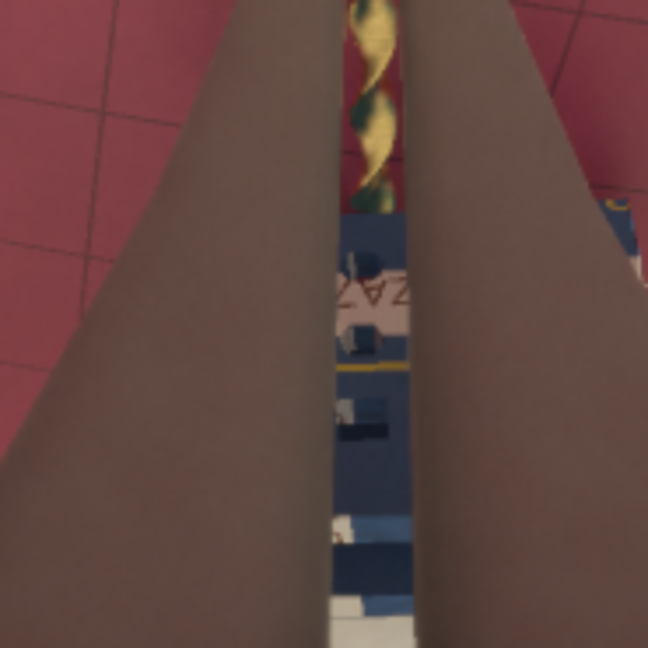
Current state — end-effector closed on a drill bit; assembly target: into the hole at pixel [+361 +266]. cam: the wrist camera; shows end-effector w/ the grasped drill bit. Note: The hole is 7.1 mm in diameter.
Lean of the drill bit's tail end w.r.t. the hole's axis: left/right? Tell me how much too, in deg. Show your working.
Leading end at (372, 205)
30 mm back along its center line: (372, 47)
If it were straight, that would be at (358, 46)
The difference has a component of 13.5 px right
At about 7.46 px/mm, that's 13.5 / 7.46 = 1.8 mm
Its tail end leans asin(1.8 / 30) = 3° that way, so its leading end points left
Answer: 3° right
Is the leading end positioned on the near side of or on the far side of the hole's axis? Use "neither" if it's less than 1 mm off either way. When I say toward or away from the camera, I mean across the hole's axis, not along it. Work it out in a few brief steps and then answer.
Leading end at (372, 205), hole at (361, 266)
Gap along the axis ≈ 19.6 mm
Pushed straight in, it lands at (380, 294)
Its miss has a component of 29.3 px to the near side
Scale that way ≈ 4.6 px/mm
Offset = 29.3 / 4.6 = 6.4 mm
Answer: near side
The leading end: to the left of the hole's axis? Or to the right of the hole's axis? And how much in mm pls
2.5 mm right
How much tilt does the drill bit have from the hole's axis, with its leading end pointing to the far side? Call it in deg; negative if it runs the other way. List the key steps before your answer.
Leading end at (372, 205)
30 mm back along its center line: (372, 47)
If it were straight, that would be at (358, 46)
The difference has a component of 2.0 px to the near side
At about 4.57 px/mm, that's 2.0 / 4.57 = 0.4 mm
Its tail end leans asin(0.4 / 30) = 1° that way, so its leading end points to the far side
Answer: 1
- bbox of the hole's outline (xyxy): [339, 250, 384, 282]
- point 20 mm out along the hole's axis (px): (353, 176)
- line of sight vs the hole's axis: 43°
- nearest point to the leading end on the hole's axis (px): (353, 178)
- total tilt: 4°
